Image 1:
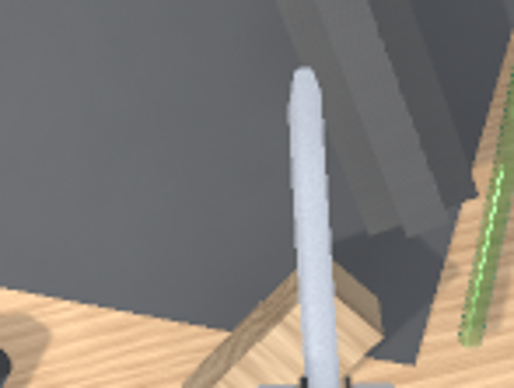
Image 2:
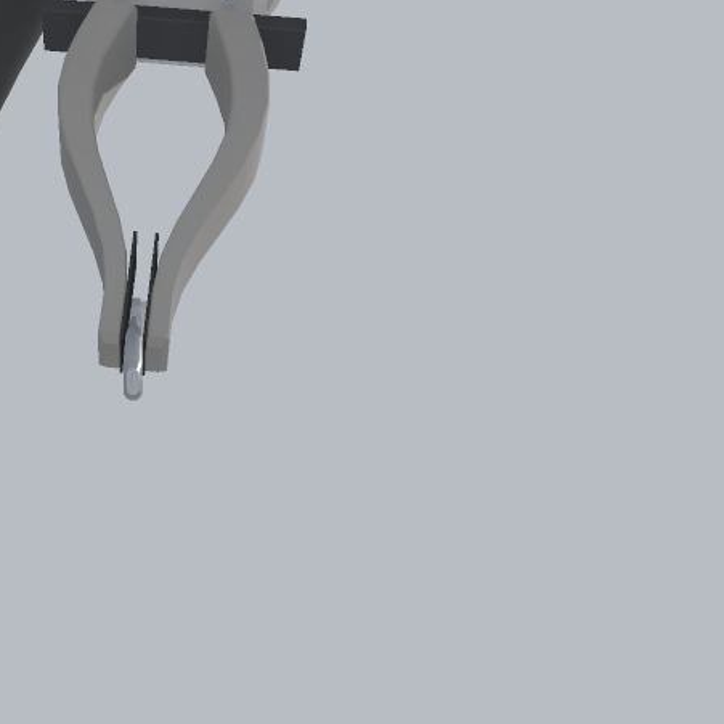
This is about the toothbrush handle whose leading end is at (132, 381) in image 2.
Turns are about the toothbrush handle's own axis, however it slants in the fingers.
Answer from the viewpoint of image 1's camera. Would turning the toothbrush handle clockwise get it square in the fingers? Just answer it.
no
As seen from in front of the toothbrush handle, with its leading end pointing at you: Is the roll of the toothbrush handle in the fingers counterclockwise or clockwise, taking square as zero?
counterclockwise
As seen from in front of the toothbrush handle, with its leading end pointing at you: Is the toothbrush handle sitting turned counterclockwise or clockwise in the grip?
counterclockwise
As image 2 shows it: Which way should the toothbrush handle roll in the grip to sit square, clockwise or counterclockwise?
clockwise
